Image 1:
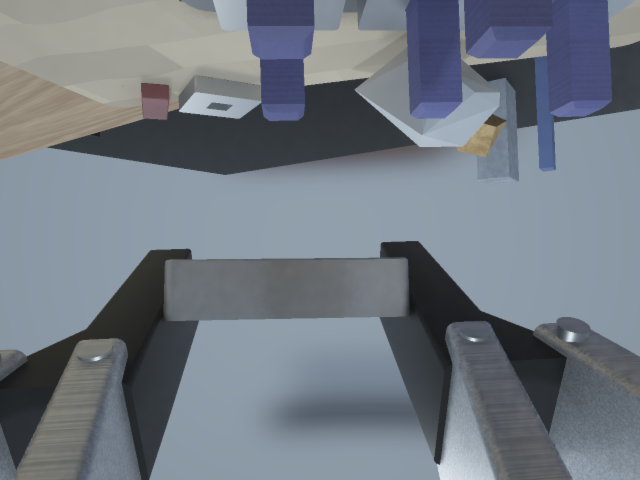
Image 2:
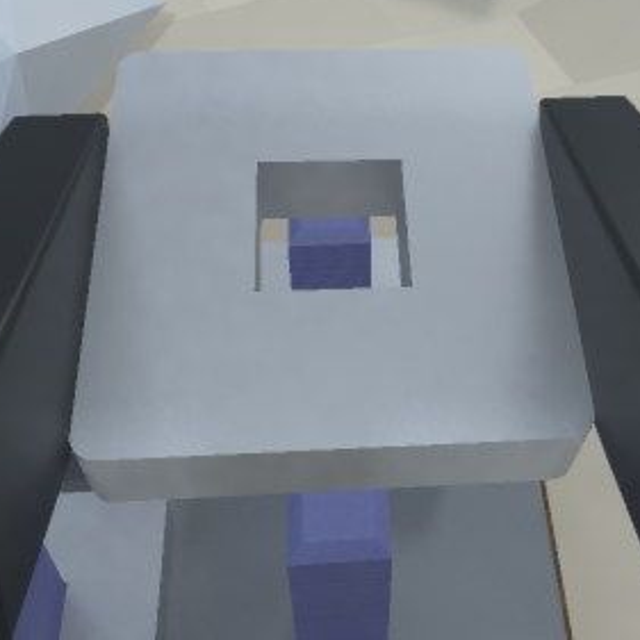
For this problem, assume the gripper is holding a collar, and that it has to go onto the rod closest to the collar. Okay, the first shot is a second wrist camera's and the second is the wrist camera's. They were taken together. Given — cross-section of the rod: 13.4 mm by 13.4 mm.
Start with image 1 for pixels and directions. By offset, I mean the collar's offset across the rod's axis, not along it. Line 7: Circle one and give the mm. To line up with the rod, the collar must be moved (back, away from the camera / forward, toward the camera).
Forward, toward the camera, 3.1 mm

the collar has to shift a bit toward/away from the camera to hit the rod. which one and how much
toward, 3.1 mm

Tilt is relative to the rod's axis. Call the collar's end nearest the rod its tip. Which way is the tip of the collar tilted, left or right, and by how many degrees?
Right, 2 degrees

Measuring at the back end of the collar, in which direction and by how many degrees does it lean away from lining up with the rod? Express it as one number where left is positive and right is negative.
+2°

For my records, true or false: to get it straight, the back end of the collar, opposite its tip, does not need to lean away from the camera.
False
